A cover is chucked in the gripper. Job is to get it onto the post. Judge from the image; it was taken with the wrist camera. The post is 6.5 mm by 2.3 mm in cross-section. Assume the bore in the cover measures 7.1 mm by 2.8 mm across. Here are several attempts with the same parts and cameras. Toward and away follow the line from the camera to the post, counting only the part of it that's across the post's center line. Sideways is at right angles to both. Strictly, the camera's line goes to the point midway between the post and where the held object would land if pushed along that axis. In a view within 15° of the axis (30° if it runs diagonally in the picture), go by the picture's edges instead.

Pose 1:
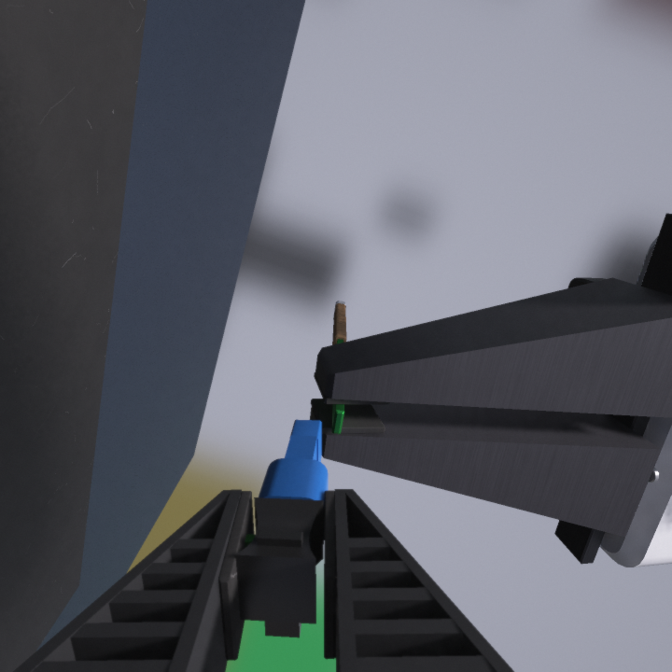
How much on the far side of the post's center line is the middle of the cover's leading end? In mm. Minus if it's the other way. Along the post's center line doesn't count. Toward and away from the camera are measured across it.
+3.4
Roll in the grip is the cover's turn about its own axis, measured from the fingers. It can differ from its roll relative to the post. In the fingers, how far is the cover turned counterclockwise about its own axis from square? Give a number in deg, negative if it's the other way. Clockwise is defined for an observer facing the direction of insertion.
0

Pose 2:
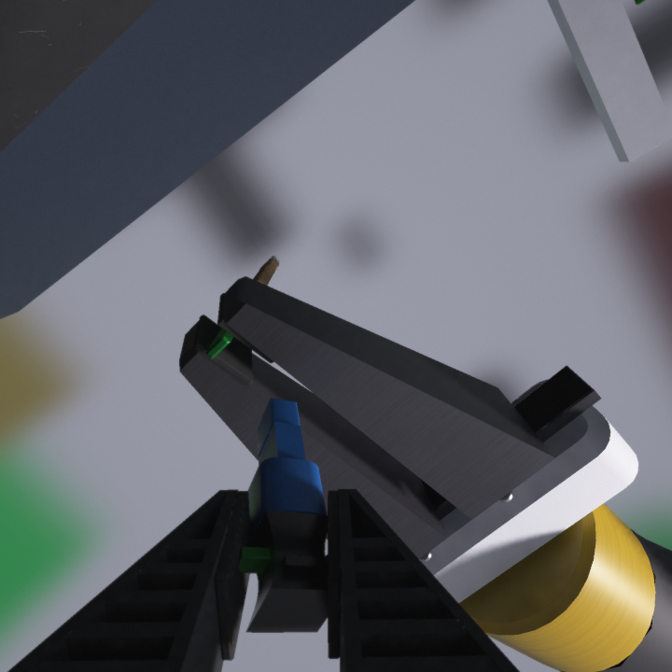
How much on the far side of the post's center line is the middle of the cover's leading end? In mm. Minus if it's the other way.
+8.7
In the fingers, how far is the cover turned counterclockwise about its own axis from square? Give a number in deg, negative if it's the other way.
-21

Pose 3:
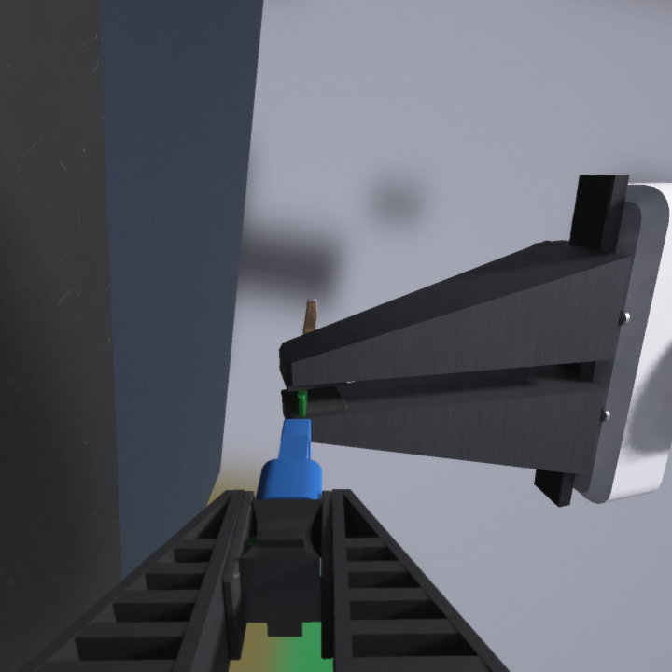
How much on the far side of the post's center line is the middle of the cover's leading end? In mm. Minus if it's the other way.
0.0
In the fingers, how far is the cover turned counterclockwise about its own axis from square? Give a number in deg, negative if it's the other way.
0

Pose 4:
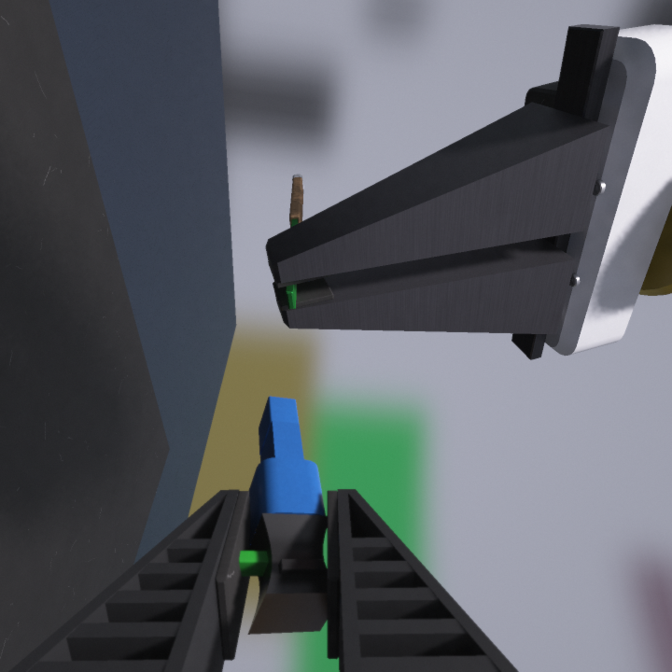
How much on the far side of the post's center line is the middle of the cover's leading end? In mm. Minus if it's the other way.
+2.7
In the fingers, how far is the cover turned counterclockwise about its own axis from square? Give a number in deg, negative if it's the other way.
-17

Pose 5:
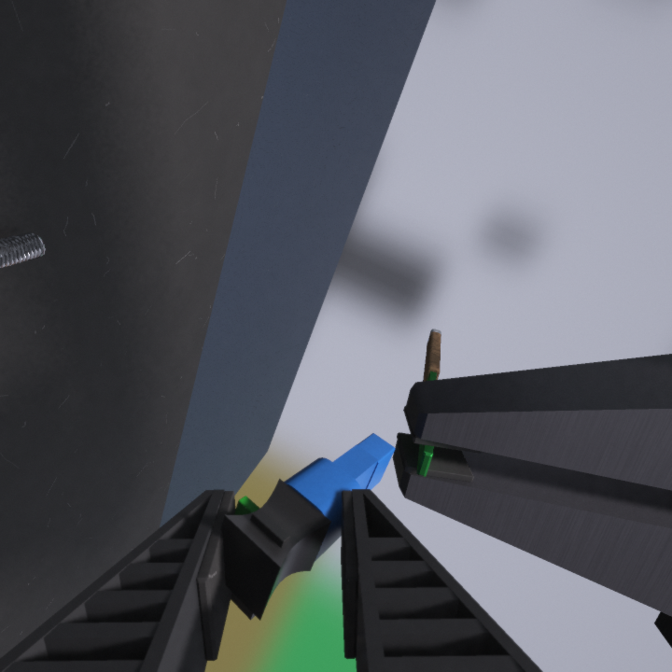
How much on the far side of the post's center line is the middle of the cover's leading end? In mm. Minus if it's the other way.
-0.8
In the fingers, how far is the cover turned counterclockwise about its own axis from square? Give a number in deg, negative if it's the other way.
-21
